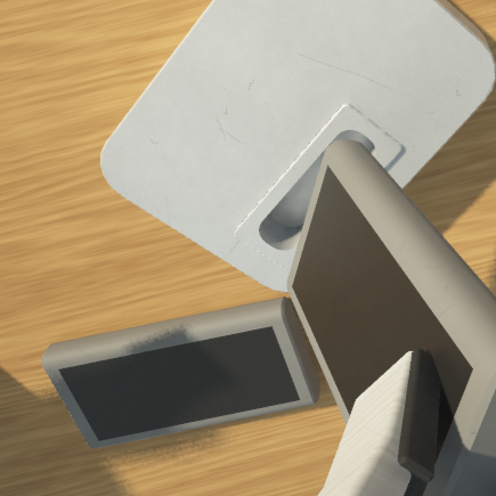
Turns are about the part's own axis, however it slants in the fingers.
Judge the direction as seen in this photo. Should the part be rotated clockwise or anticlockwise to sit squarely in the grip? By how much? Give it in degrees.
25° clockwise
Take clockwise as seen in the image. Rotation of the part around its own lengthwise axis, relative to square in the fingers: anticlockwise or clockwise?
Anticlockwise
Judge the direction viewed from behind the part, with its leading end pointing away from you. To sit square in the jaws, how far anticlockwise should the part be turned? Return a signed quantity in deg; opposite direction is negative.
-25
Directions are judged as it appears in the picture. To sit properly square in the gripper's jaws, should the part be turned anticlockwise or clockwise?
Clockwise
